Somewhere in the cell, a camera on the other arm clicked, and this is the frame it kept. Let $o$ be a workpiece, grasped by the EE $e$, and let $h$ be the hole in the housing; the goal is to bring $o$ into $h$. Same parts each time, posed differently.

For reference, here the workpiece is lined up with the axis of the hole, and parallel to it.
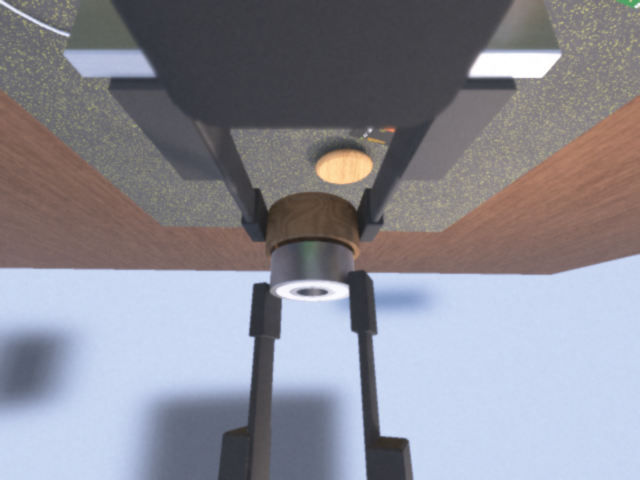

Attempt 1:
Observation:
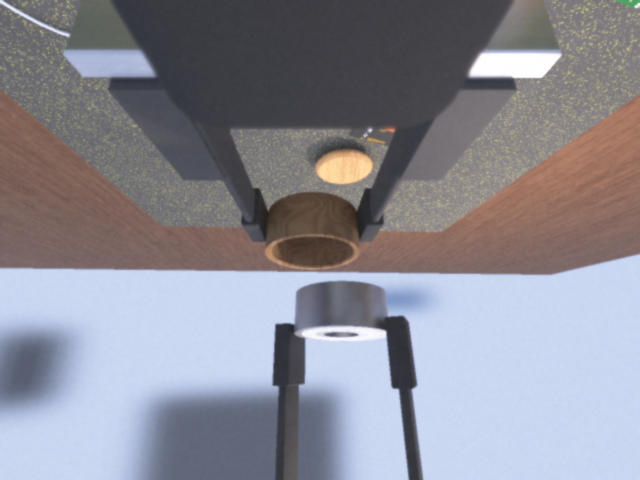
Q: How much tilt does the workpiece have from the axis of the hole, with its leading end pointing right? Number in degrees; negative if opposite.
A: 1

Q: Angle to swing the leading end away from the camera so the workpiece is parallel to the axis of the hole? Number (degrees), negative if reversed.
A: -2

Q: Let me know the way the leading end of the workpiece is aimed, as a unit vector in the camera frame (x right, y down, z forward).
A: [0.02, -0.90, 0.44]

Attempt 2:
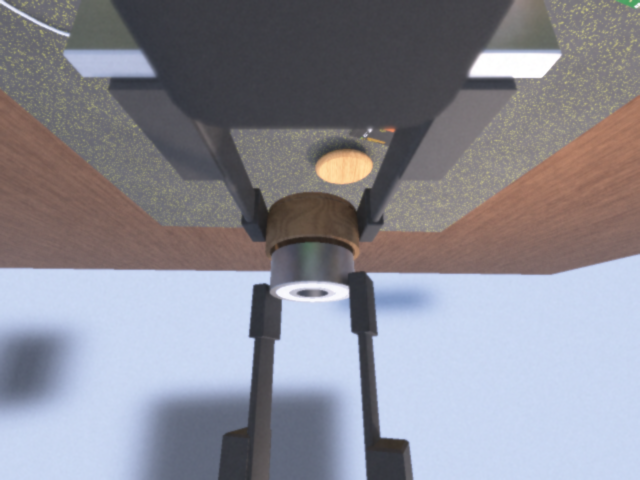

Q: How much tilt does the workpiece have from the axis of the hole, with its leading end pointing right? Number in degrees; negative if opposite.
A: 0

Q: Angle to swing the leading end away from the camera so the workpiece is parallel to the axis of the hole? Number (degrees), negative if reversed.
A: 0

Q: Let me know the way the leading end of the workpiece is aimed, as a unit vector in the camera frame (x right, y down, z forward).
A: [0.00, -0.91, 0.40]

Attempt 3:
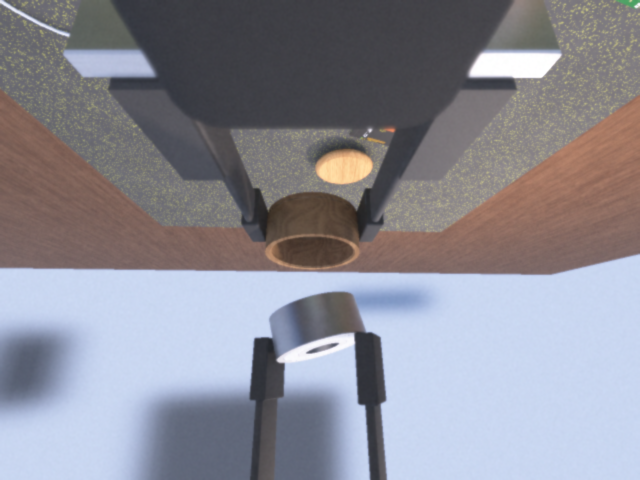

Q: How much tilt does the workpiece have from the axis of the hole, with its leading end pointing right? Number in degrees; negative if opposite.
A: -15

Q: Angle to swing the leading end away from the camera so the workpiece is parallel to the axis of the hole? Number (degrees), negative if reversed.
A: -6

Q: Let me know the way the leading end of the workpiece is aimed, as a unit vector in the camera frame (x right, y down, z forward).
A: [-0.26, -0.84, 0.48]

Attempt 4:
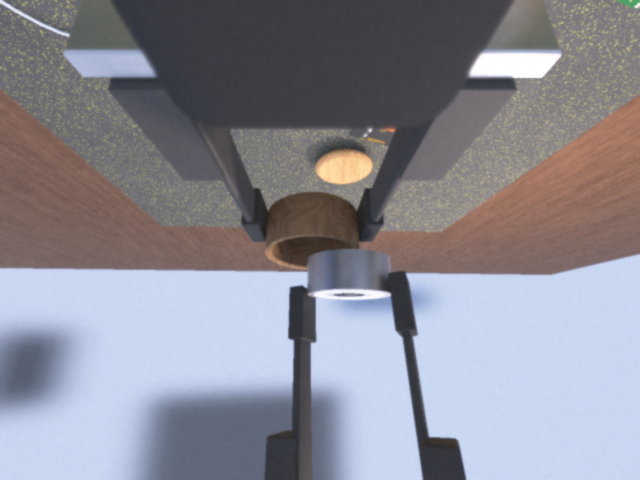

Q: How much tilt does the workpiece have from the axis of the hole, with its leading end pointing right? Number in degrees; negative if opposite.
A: 2

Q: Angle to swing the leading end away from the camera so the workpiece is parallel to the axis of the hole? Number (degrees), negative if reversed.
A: 7

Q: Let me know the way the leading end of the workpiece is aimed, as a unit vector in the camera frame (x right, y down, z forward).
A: [0.02, -0.96, 0.29]

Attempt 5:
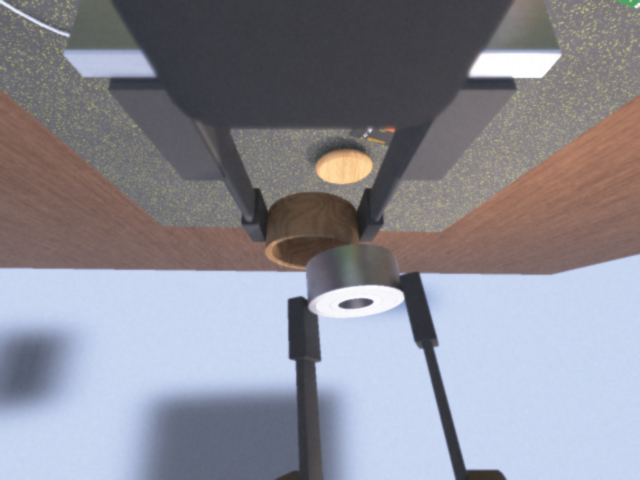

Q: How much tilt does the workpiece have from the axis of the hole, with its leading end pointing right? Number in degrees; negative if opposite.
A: -4

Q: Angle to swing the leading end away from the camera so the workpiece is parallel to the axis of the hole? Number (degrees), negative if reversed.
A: -6

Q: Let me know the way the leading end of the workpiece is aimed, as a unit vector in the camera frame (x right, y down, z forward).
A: [-0.07, -0.86, 0.50]
